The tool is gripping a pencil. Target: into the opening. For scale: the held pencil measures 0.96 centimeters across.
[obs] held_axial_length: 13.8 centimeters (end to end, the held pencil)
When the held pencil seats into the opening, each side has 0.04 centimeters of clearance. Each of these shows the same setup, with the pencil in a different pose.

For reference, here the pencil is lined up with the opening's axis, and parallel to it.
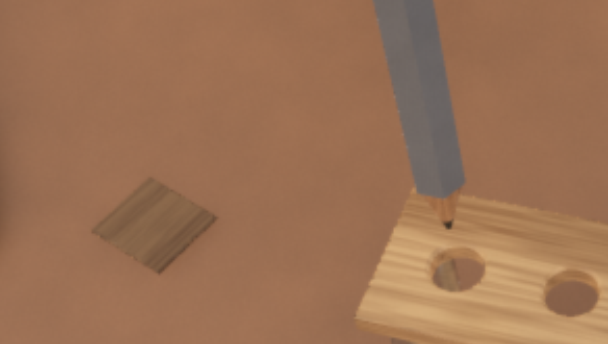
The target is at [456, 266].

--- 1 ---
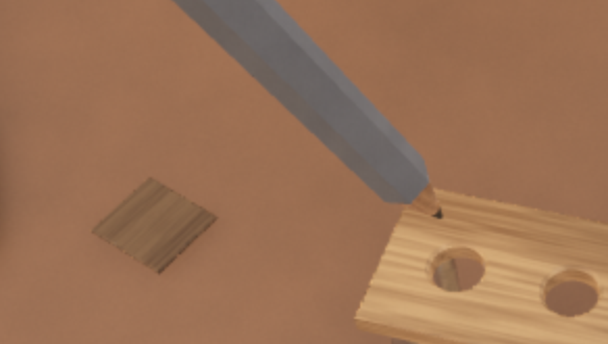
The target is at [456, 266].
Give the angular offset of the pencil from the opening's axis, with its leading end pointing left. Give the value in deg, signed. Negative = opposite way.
-19
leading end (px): [440, 216]
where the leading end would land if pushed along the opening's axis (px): [452, 273]

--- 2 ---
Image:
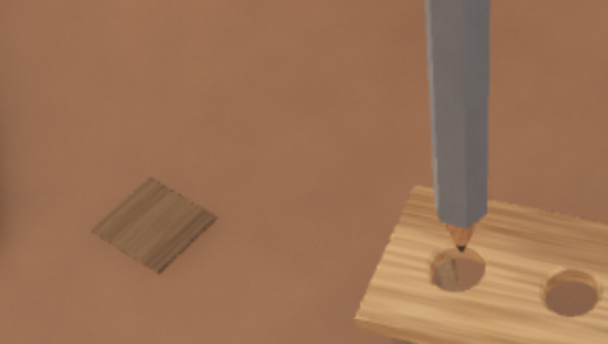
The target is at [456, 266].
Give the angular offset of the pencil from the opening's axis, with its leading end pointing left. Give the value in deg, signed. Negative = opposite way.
5
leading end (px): [461, 249]
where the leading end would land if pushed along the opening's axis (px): [464, 267]

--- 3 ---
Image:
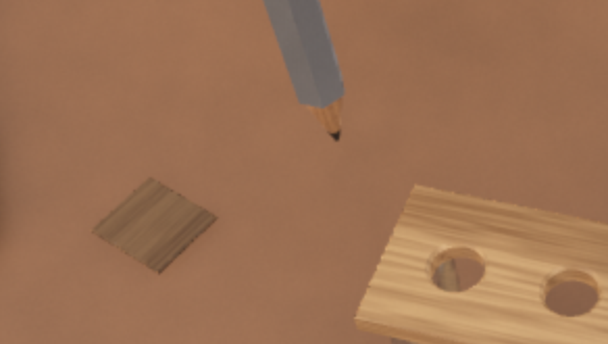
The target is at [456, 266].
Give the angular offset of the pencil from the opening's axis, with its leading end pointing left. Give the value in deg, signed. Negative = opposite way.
-1
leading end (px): [337, 139]
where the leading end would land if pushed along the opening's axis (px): [346, 171]

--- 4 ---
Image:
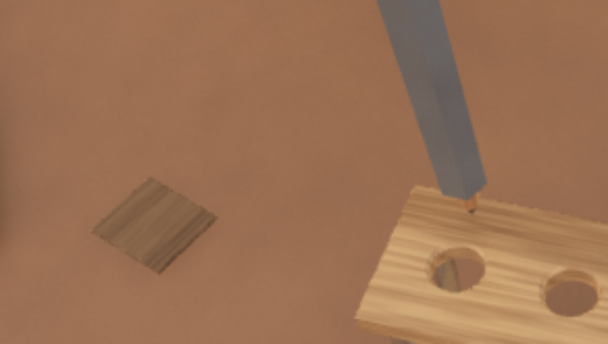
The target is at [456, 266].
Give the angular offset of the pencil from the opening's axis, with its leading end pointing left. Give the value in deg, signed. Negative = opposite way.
-3
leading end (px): [471, 211]
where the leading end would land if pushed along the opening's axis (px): [472, 214]

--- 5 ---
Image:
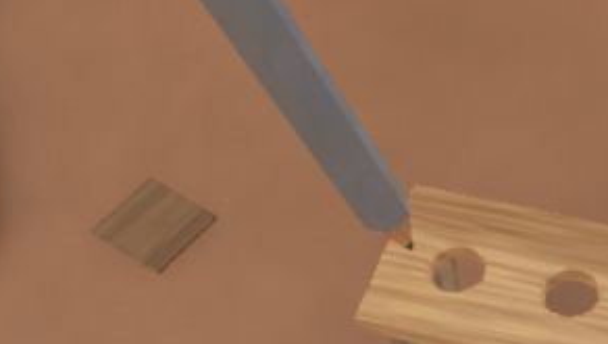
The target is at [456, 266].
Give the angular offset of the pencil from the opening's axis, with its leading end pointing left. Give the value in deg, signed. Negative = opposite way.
-11
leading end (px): [410, 247]
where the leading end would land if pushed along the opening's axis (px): [411, 248]
